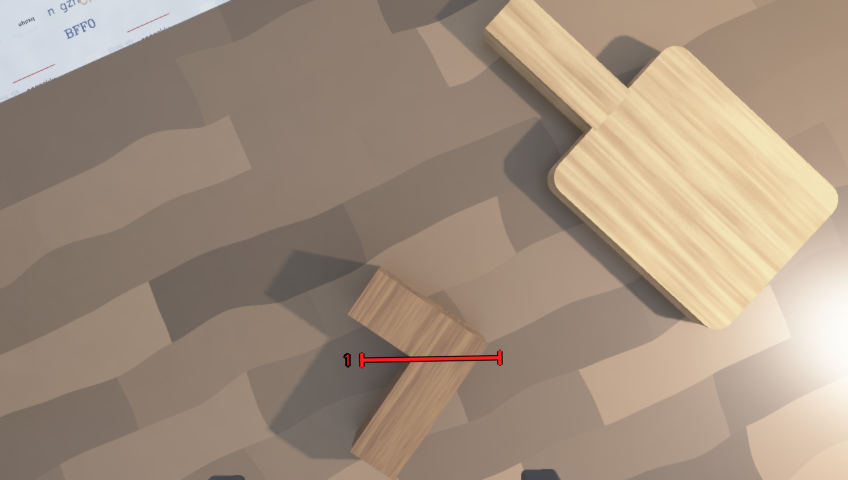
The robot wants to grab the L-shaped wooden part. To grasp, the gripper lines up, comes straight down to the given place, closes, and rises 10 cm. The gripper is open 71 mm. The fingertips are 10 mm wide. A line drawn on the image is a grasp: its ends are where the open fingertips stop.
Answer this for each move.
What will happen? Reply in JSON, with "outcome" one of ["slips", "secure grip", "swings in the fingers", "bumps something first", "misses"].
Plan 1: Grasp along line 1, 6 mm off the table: {"outcome": "secure grip"}
